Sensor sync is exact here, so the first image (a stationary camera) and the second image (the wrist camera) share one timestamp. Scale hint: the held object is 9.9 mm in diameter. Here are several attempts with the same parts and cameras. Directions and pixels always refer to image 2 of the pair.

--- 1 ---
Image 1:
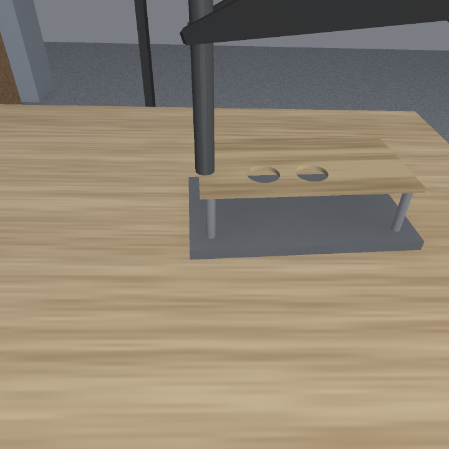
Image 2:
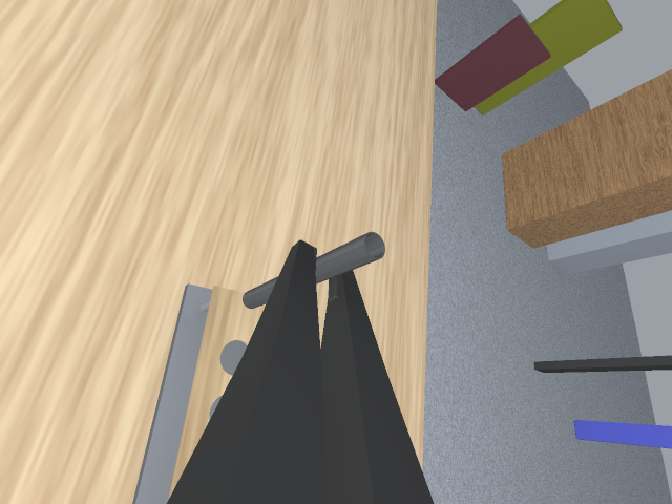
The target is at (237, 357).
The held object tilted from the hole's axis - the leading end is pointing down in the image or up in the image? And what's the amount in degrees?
1° down

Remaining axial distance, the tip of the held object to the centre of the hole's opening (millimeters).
2.2 mm

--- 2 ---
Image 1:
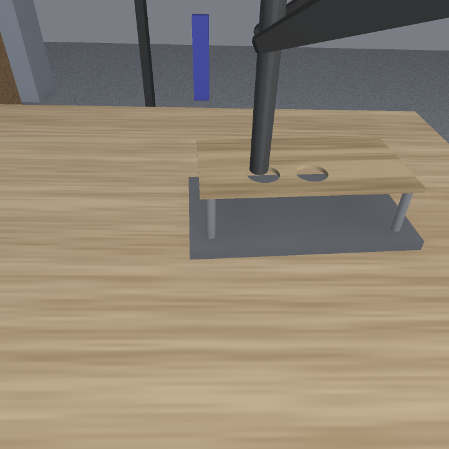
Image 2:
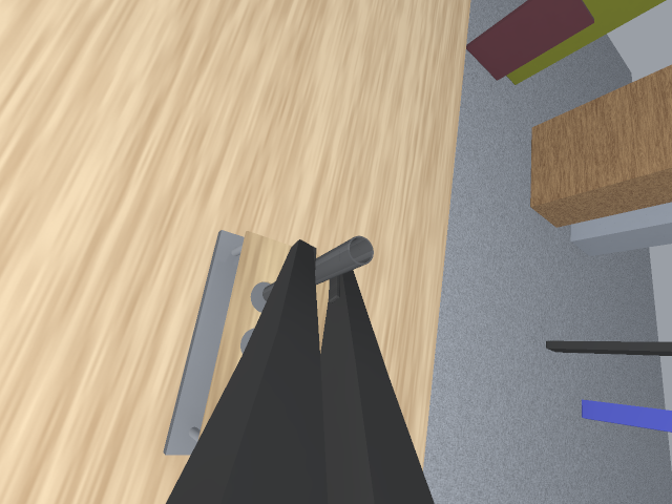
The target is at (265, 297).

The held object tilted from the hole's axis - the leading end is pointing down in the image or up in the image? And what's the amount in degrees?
5° down

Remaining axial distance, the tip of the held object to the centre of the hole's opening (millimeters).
1.8 mm

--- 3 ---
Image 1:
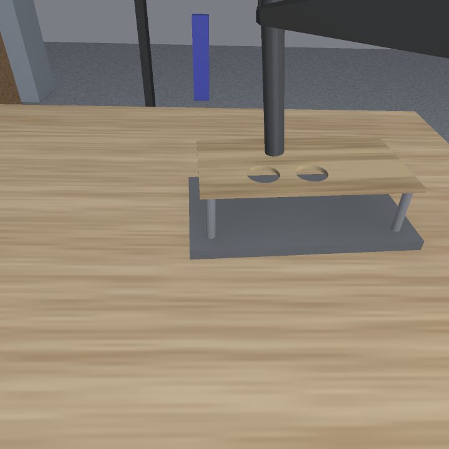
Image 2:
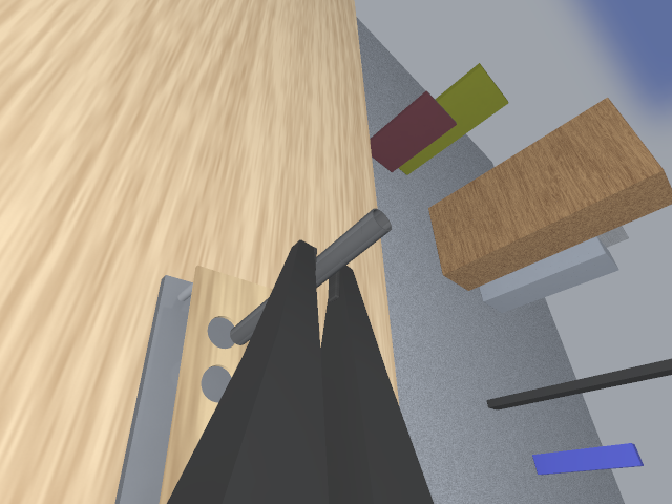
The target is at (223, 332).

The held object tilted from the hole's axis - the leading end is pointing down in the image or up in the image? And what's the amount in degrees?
6° down

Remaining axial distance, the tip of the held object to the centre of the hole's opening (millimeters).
11.7 mm

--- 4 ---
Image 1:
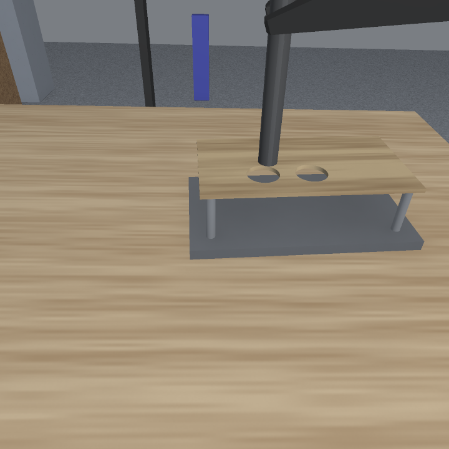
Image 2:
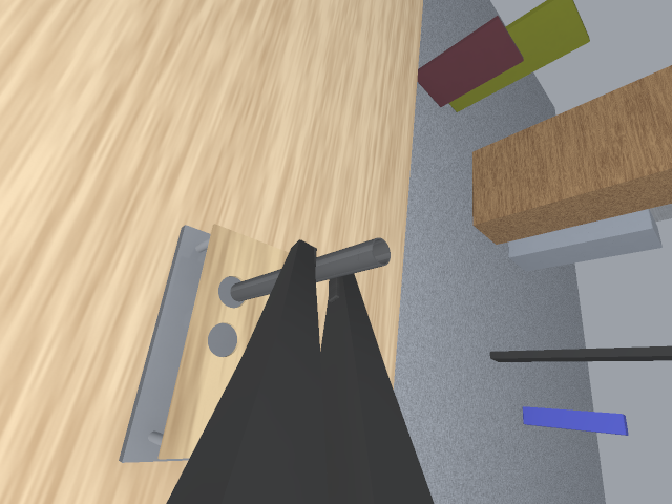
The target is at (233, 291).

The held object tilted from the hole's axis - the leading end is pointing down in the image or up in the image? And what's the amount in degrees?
0°

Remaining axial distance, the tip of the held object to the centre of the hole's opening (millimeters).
7.6 mm
